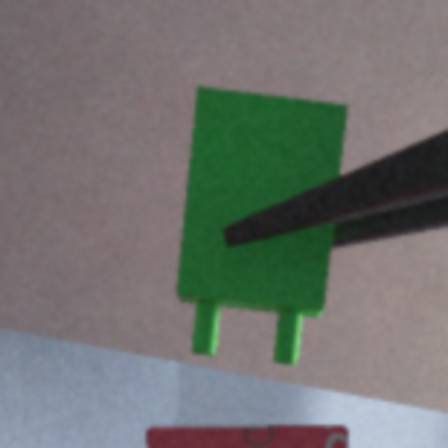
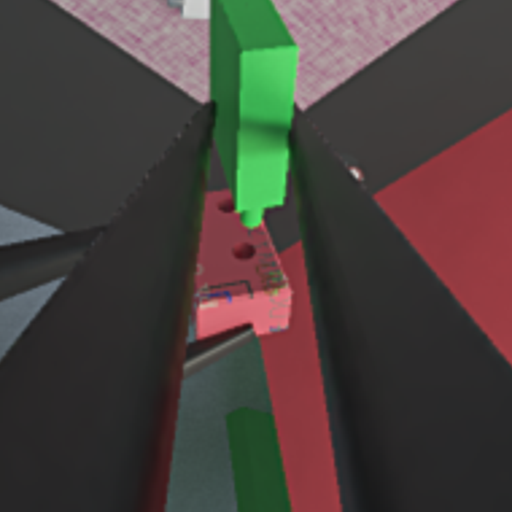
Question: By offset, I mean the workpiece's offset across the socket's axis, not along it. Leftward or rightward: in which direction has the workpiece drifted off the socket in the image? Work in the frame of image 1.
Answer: Rightward
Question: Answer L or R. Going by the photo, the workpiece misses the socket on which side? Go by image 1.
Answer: R
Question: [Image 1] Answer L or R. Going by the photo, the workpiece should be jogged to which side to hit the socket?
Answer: L
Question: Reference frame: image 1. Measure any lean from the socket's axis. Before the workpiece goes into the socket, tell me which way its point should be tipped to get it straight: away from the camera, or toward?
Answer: Toward
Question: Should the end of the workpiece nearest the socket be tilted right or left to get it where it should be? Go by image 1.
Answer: right
